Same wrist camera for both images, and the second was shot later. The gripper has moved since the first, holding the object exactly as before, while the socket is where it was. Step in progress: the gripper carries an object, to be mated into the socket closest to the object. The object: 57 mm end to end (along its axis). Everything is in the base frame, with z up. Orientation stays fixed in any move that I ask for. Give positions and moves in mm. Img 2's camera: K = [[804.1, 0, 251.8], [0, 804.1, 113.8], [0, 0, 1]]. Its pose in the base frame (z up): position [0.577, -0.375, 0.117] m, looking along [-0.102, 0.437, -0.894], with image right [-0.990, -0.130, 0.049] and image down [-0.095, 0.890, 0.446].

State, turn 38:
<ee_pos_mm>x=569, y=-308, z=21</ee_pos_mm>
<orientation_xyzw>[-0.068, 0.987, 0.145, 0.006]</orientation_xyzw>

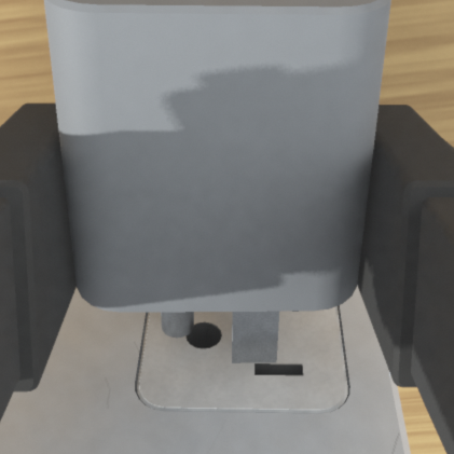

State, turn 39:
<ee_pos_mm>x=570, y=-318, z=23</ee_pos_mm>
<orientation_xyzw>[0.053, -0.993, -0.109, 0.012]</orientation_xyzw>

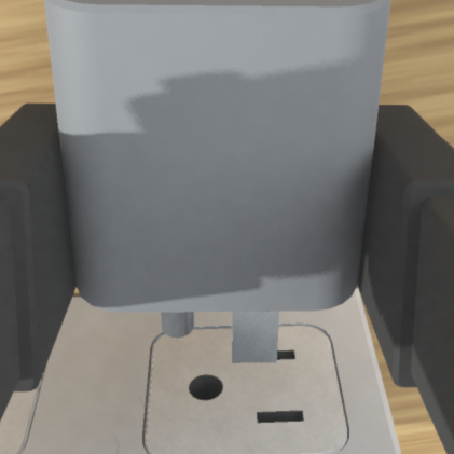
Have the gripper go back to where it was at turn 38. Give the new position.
x=569, y=-308, z=21

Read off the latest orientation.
[0.053, -0.993, -0.109, 0.012]

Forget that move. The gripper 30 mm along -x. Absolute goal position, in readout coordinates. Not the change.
x=540, y=-318, z=23
